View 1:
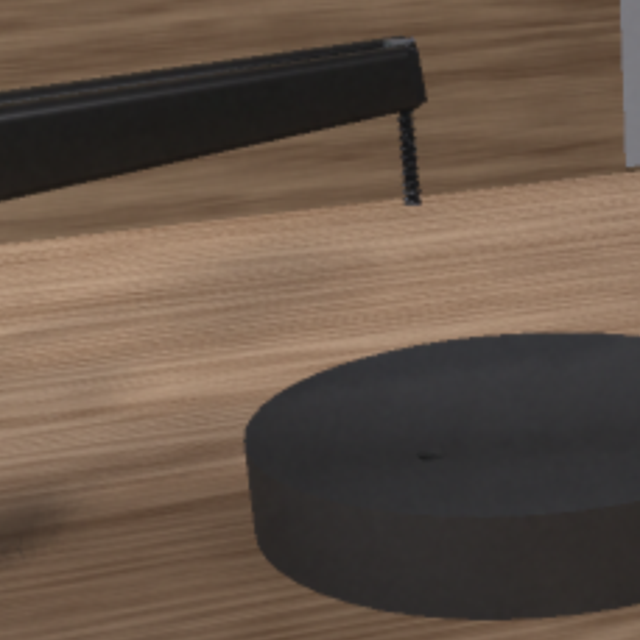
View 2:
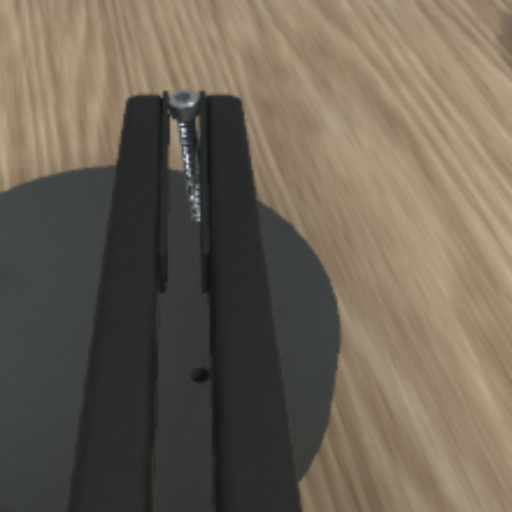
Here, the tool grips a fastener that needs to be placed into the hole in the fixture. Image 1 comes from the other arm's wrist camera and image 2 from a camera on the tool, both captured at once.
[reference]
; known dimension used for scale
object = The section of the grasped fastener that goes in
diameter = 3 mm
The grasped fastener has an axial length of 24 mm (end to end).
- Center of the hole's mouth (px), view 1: (430, 454)
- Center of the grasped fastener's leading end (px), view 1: (412, 205)
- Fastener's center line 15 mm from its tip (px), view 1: (404, 103)
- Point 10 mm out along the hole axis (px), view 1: (426, 394)
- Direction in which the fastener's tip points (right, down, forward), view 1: [0.07, 0.97, 0.24]
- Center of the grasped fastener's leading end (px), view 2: (199, 215)
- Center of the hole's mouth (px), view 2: (199, 373)
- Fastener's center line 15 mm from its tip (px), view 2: (189, 144)
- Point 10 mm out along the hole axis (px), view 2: (200, 337)
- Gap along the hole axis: 39.6 mm
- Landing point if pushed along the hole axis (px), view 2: (197, 371)
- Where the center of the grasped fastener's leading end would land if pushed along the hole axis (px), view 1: (432, 453)

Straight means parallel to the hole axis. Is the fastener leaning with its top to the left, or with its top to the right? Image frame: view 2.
Top to the left

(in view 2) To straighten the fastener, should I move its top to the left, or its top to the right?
Top to the right

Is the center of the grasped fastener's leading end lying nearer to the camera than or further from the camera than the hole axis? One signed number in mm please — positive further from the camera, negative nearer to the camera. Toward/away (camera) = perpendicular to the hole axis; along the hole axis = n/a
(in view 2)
0.2
